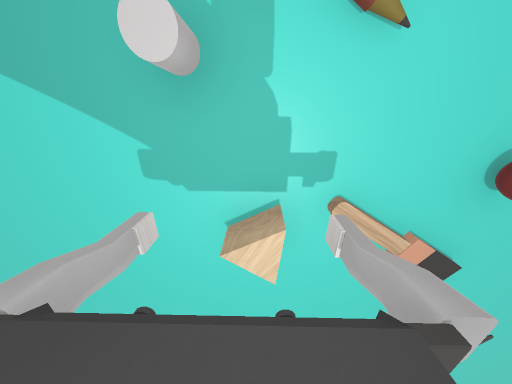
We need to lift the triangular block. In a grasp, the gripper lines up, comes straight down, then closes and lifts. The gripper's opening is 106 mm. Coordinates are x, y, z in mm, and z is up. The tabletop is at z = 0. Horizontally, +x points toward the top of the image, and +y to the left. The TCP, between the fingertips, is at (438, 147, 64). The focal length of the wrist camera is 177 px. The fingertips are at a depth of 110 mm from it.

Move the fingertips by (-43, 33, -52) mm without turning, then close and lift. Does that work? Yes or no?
No

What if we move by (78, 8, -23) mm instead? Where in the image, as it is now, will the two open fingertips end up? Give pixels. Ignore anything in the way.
(133, 85) and (321, 86)

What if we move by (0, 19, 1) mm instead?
(124, 225) and (295, 227)

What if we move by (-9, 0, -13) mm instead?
(169, 225) and (318, 227)

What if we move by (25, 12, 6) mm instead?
(117, 191) and (315, 194)

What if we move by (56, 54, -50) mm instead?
(104, 124) and (243, 125)

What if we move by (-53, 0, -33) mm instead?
(188, 253) and (304, 255)

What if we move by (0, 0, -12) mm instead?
(165, 214) and (320, 216)
